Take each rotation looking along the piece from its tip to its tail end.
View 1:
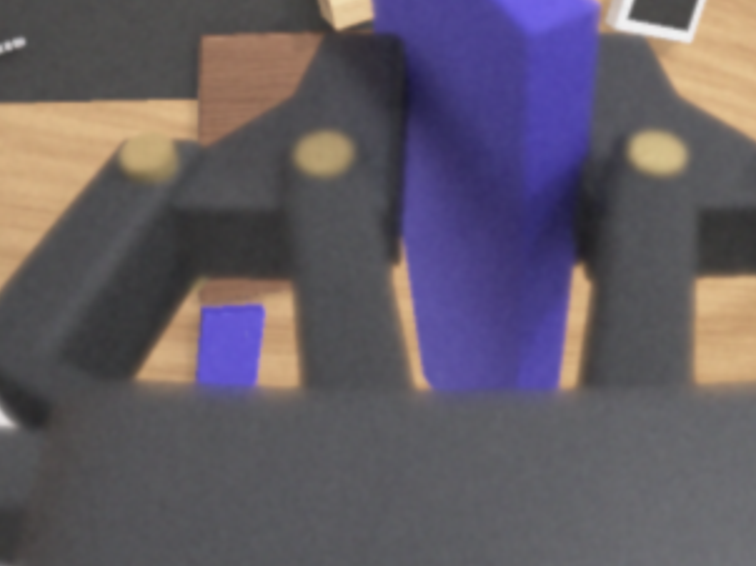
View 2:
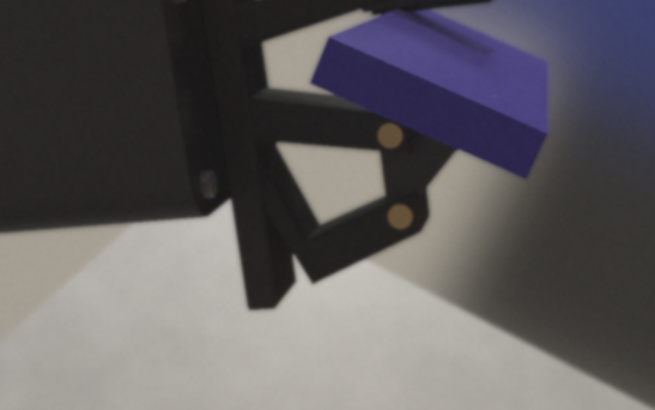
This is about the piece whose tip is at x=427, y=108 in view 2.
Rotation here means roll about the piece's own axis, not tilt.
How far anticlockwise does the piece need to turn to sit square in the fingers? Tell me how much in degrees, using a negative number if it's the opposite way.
29.7
